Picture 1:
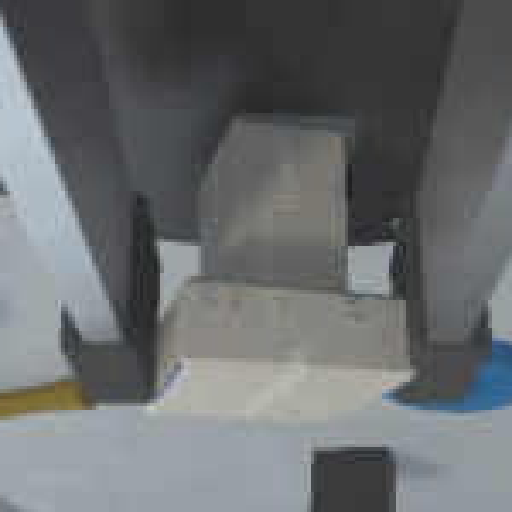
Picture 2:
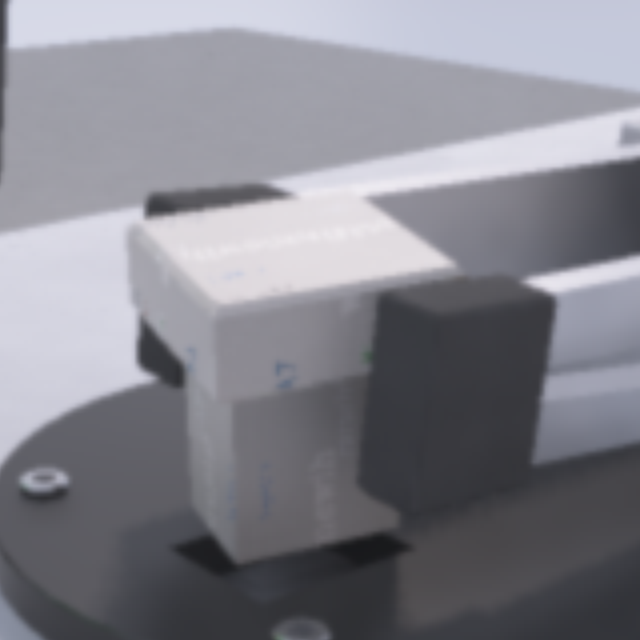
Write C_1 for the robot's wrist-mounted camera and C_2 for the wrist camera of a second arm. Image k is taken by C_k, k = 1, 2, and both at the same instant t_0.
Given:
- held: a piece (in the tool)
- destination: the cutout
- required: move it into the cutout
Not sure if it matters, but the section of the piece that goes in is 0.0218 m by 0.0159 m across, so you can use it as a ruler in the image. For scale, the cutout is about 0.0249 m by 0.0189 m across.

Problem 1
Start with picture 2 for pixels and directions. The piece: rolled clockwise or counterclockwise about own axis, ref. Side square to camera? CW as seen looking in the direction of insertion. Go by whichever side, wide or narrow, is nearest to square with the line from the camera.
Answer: Counterclockwise

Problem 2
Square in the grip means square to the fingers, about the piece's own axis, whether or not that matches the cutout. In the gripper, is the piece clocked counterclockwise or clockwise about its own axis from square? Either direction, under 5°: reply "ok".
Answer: Clockwise

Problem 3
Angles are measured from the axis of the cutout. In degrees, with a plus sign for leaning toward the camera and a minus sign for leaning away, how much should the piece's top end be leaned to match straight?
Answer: -6°

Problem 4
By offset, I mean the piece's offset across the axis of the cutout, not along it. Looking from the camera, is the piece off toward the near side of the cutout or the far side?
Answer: Far side

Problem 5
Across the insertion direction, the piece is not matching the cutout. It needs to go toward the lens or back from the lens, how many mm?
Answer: Toward the lens, 5 mm.

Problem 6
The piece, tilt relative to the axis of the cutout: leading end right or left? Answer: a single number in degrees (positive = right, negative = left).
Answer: 2

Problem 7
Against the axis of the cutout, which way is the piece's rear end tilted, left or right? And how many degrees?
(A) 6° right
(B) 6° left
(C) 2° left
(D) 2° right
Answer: C

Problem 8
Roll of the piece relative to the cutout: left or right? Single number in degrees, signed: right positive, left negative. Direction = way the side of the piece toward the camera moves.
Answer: -16

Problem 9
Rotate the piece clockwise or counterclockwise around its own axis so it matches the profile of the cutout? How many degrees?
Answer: 16° counterclockwise
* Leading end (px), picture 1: [267, 160]
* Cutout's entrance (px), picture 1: [293, 161]
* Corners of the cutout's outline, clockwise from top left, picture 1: [227, 112], [361, 118], [349, 204], [234, 199]
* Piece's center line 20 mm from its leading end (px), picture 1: [268, 284]
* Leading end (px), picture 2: [294, 515]
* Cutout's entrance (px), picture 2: [292, 548]
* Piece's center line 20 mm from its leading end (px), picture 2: [292, 373]
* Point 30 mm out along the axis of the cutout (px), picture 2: [299, 318]
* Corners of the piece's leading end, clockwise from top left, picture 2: [192, 505], [346, 471], [398, 526], [236, 564]
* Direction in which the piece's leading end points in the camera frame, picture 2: [0.00, 0.89, 0.46]
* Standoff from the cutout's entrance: 2 mm
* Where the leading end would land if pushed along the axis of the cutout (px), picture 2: [293, 531]
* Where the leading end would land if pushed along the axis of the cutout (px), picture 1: [268, 148]

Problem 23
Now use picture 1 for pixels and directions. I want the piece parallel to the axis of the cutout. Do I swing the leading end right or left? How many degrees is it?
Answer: 4° right

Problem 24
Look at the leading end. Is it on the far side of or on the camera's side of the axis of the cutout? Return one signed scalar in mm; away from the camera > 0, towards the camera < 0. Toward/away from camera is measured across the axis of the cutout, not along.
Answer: -3

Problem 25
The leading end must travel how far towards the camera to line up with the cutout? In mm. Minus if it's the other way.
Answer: -3
